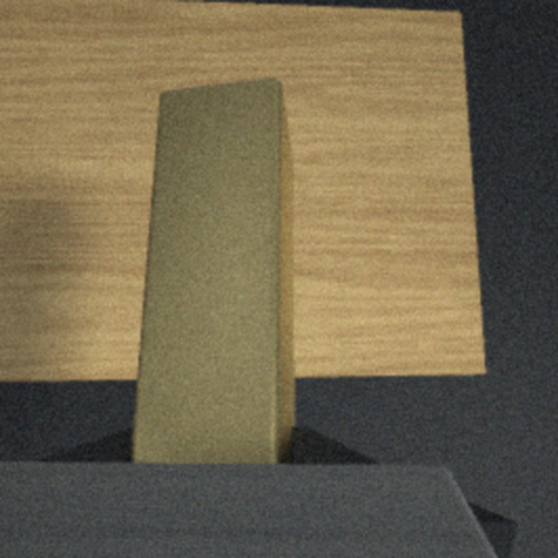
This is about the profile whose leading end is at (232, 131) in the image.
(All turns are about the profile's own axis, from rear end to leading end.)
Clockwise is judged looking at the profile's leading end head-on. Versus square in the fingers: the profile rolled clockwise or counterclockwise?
clockwise
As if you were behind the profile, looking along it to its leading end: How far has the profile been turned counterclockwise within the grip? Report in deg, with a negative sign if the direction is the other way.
8
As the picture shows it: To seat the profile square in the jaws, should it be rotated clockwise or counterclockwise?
clockwise
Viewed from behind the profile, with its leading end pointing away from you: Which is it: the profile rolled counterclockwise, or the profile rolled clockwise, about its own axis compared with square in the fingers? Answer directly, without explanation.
counterclockwise
